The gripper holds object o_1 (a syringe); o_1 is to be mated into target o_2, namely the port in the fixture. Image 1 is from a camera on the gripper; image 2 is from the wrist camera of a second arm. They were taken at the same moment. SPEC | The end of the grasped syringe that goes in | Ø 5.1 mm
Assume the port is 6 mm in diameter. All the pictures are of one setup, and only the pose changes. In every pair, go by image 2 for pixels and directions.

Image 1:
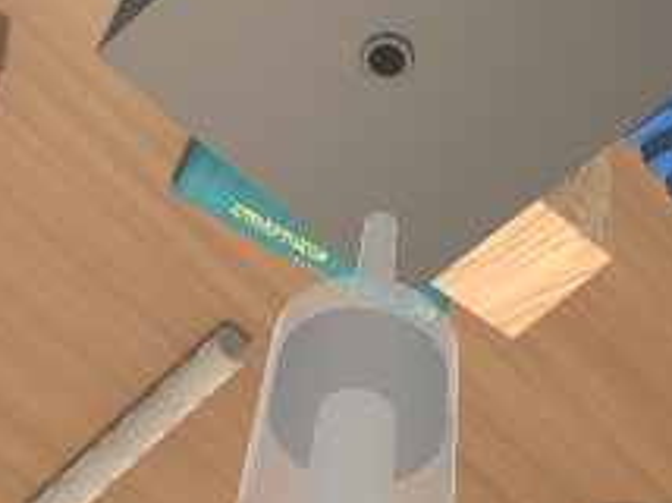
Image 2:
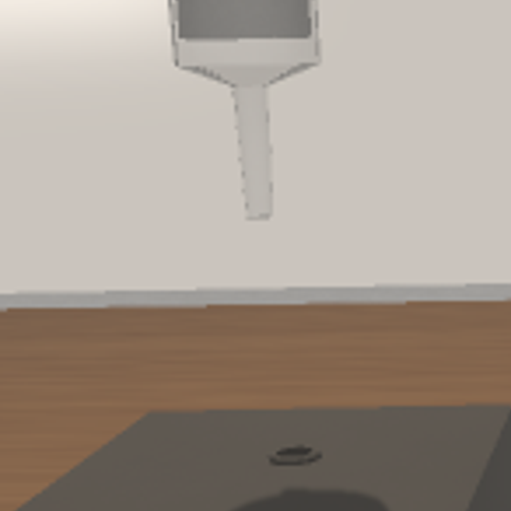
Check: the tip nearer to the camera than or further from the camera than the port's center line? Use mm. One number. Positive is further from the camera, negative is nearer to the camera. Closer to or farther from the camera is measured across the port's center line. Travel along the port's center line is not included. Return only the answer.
+0.9
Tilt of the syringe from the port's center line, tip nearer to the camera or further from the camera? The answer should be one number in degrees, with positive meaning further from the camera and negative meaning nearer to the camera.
-1
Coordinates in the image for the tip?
(260, 217)

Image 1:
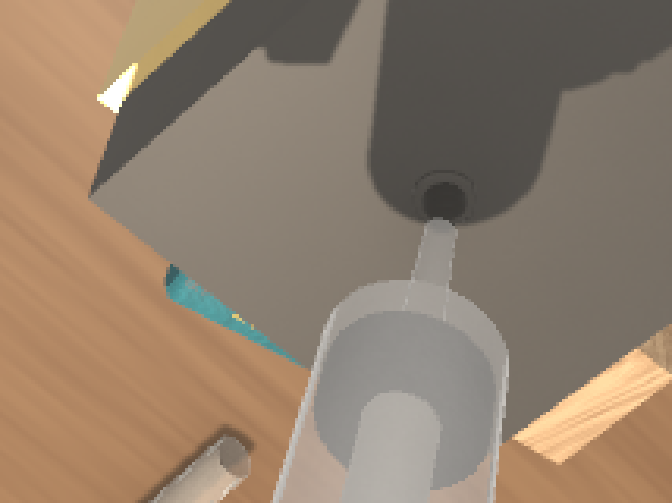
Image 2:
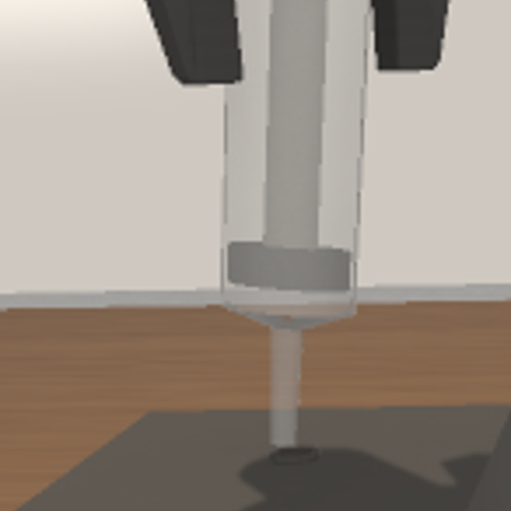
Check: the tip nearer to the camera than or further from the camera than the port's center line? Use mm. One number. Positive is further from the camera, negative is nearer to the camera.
+3.9
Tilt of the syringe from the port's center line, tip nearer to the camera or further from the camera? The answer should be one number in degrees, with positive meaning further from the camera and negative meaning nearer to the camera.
-4
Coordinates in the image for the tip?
(283, 443)

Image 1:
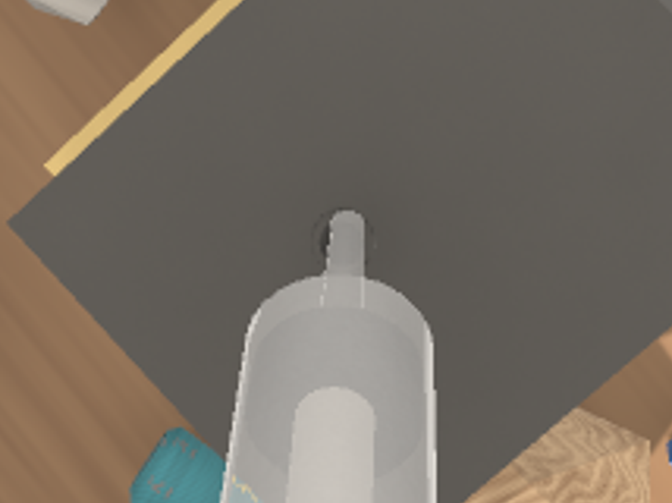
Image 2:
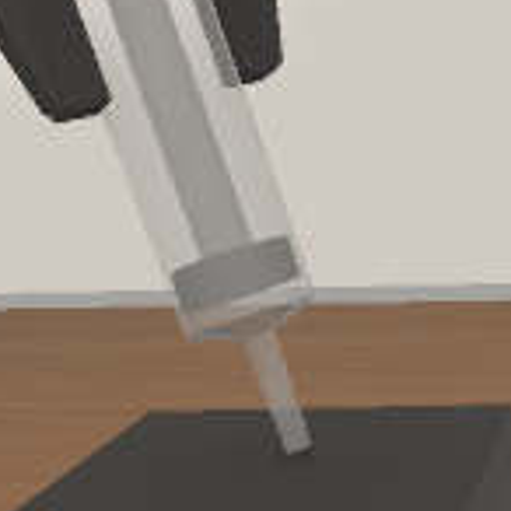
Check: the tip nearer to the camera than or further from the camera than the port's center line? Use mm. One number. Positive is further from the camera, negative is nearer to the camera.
-3.3
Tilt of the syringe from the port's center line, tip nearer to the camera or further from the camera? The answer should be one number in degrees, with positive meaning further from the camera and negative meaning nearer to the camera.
-12
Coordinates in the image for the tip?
(299, 449)

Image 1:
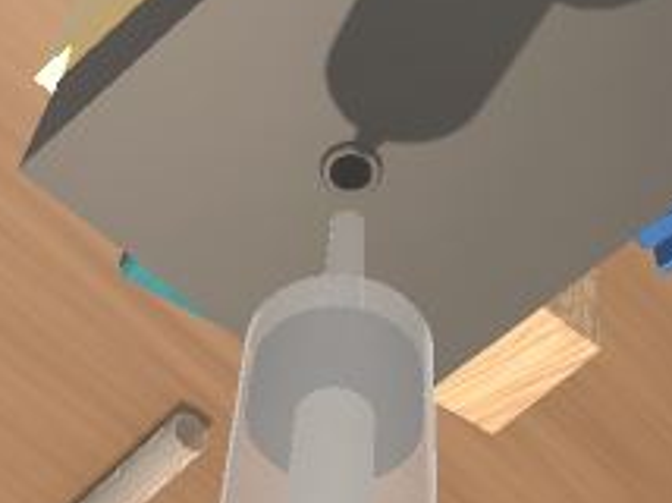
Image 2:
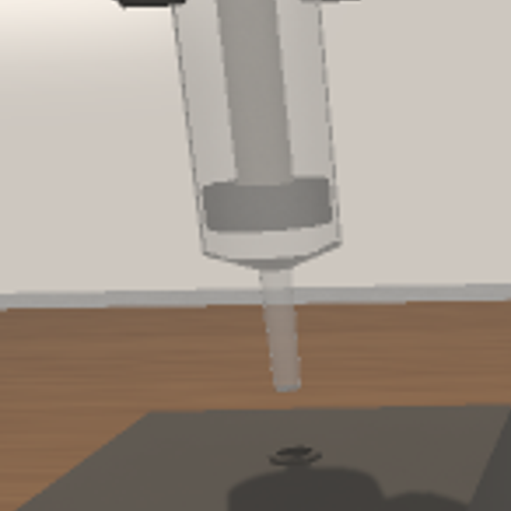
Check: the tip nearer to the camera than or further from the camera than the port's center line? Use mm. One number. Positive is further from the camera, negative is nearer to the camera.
0.0
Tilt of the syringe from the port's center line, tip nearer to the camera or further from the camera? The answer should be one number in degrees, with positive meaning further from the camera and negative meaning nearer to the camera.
0
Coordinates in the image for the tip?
(287, 388)

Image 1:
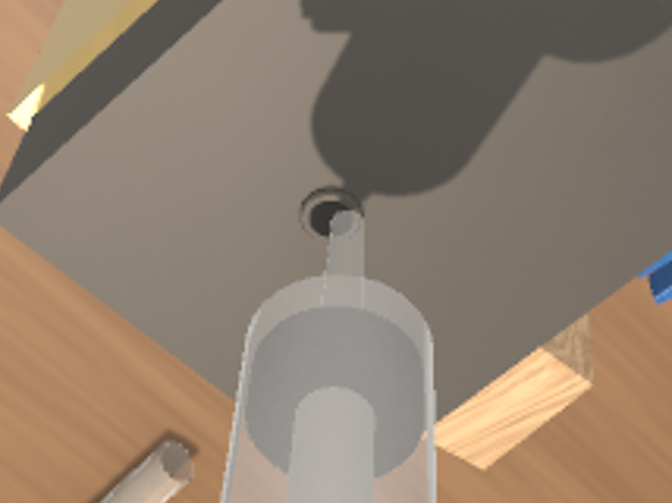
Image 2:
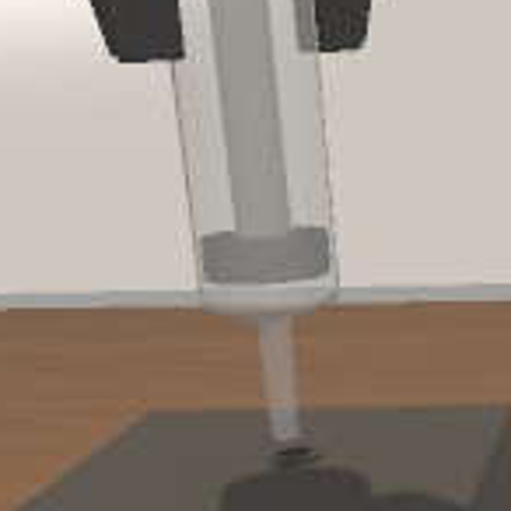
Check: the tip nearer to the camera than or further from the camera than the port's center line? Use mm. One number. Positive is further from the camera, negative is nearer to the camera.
-2.9
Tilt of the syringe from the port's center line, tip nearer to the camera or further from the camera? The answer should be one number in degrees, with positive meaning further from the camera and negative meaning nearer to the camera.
0
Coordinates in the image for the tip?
(286, 437)

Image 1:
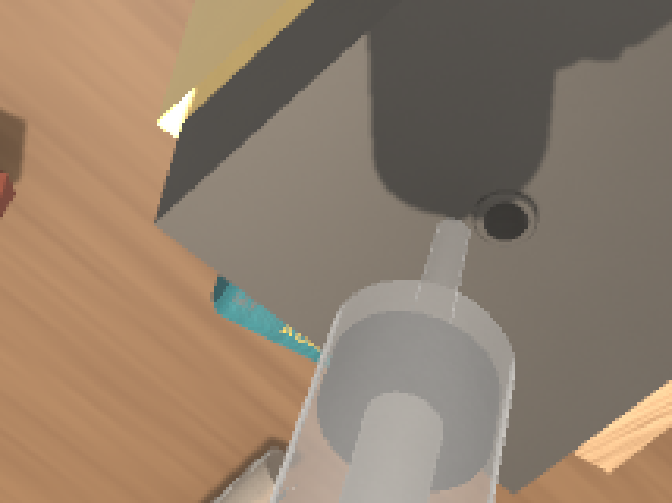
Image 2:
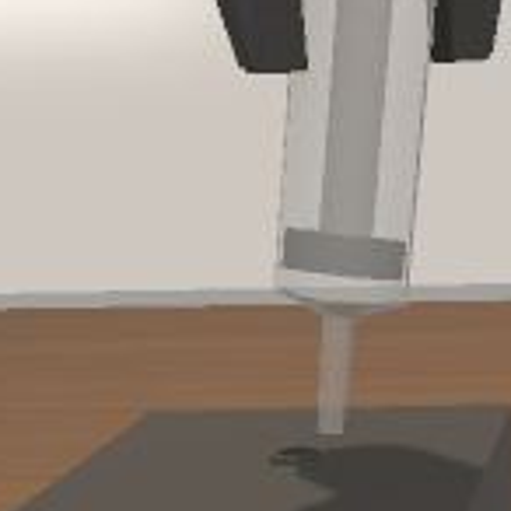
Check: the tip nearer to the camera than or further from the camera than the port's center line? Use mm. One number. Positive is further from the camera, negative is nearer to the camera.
+3.3
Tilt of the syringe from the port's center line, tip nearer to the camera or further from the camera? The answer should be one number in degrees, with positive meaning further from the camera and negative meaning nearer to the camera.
-5
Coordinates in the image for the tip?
(329, 432)
